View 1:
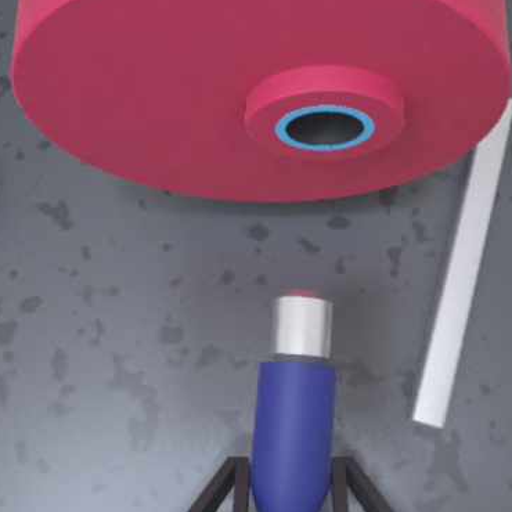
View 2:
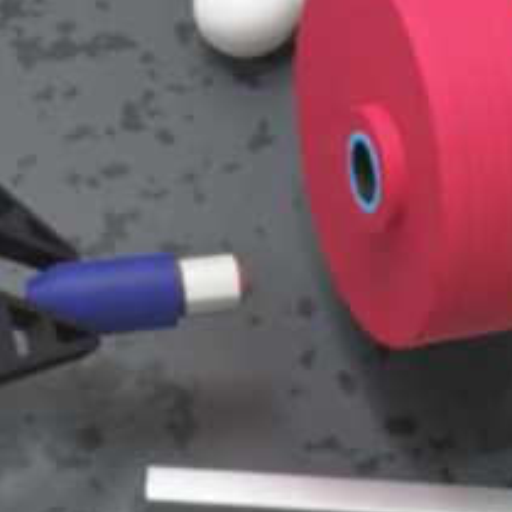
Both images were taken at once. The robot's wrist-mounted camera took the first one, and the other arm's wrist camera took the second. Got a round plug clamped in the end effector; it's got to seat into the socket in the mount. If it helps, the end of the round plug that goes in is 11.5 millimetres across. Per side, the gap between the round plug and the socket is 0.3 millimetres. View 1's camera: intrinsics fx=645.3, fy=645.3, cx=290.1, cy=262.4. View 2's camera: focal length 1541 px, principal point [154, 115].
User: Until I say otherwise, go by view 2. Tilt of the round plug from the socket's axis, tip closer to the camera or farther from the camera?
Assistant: Closer
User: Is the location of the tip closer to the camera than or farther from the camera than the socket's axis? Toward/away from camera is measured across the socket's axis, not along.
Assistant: Farther
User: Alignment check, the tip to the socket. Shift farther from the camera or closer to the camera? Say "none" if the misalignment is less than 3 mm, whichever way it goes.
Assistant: Closer
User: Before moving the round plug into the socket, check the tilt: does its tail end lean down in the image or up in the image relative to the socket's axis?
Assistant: Up
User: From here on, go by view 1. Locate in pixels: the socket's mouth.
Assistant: [324, 129]
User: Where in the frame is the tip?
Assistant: [303, 293]
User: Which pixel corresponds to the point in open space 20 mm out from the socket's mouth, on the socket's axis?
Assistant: [326, 255]
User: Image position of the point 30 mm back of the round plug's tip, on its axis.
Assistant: [291, 452]
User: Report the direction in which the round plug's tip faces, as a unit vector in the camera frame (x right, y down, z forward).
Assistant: [0.08, -0.97, 0.23]
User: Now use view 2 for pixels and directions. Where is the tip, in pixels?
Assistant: [241, 282]
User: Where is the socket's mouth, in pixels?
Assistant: [363, 171]
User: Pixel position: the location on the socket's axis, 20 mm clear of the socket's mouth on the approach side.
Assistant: [260, 187]
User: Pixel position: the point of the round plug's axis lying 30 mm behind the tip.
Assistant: [92, 298]
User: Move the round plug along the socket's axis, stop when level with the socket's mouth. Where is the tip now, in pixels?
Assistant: [331, 267]
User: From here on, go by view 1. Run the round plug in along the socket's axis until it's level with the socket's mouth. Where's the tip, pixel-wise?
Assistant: [303, 201]
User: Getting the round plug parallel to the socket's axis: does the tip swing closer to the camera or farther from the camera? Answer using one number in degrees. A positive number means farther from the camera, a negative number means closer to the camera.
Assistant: +1
